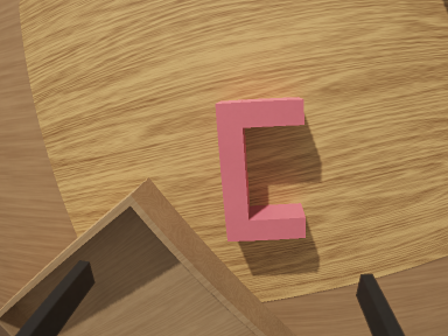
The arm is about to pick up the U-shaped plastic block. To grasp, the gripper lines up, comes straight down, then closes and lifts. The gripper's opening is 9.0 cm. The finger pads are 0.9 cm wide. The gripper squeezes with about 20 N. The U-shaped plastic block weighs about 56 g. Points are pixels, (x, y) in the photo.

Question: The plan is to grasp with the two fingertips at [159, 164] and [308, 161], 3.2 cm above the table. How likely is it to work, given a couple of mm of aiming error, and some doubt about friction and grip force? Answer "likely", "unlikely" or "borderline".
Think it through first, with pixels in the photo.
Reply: Way in: clear.
Between the pads: nothing. They close 0.7 cm short of it.
Answer: unlikely
